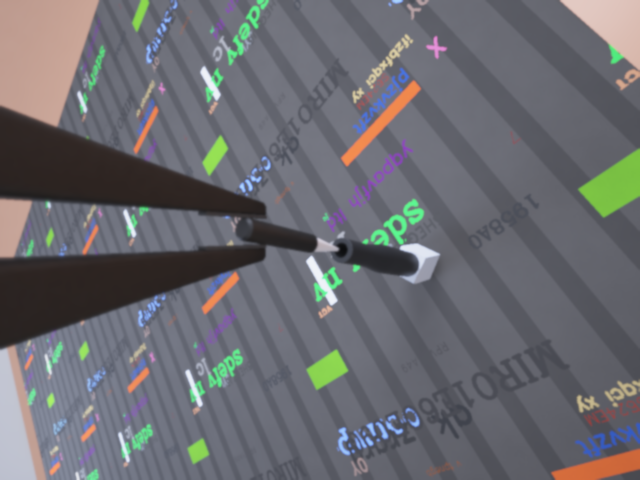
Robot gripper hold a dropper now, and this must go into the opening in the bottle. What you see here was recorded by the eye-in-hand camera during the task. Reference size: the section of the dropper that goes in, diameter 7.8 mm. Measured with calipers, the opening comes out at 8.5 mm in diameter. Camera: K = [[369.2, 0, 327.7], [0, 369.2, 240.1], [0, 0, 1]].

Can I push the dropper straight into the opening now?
Yes. It's lined up and straight, so guide it straight in.
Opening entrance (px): [341, 250]
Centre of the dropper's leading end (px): [337, 249]
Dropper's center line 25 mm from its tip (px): [310, 243]
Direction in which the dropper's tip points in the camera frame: [0.53, 0.13, 0.84]
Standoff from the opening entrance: 4.1 mm
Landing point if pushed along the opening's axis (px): [341, 250]
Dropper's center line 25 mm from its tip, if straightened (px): [310, 243]
